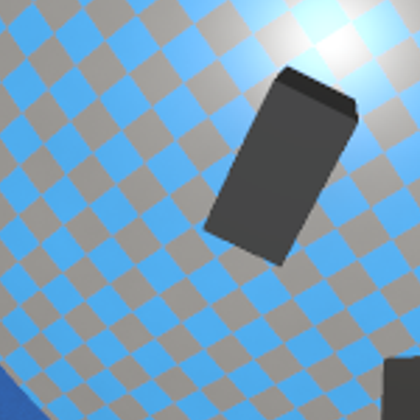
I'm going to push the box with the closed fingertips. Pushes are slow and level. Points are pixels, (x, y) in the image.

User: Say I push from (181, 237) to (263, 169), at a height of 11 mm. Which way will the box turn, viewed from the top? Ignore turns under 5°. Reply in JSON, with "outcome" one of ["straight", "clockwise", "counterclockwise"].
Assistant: {"outcome": "straight"}
